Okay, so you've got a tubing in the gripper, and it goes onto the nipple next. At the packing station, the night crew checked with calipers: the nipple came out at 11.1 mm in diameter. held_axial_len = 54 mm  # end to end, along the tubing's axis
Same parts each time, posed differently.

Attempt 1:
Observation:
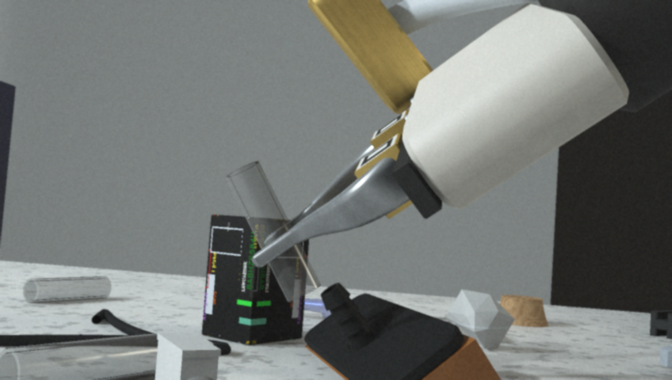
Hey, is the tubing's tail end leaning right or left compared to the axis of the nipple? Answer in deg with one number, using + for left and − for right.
-6.5

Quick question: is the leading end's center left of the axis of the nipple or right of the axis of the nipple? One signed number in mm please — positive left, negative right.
9.0

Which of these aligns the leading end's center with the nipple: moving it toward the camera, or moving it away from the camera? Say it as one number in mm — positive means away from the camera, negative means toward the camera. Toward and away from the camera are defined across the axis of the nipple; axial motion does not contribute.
-4.5

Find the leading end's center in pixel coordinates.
(304, 293)

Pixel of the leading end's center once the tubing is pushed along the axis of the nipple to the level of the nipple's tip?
(308, 300)

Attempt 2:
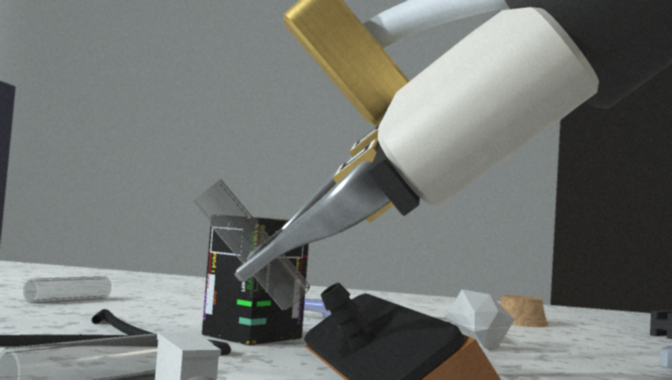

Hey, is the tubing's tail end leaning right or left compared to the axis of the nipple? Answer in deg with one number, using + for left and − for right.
6.7

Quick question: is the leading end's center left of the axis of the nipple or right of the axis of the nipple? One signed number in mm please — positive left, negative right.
12.4

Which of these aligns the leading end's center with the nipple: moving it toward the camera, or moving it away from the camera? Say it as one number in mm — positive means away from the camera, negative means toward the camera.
-5.8

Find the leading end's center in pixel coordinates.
(296, 297)

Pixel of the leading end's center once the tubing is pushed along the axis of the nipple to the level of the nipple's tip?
(300, 304)
